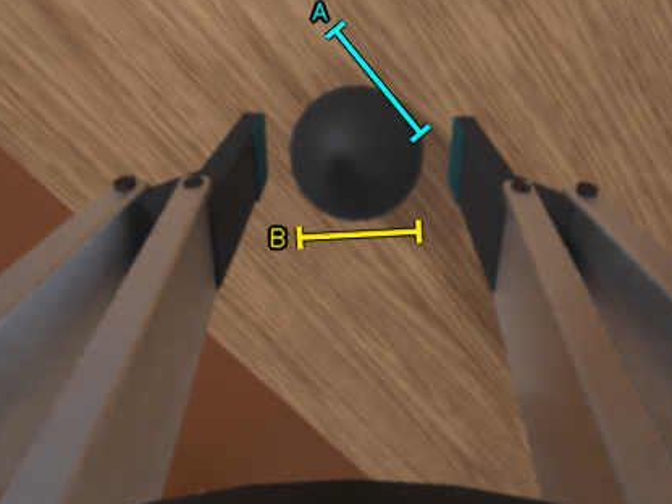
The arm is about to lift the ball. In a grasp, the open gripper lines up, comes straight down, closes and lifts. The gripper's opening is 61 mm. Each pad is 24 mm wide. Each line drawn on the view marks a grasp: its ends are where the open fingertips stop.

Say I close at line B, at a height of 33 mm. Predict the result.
The fingers miss it, and close on air.
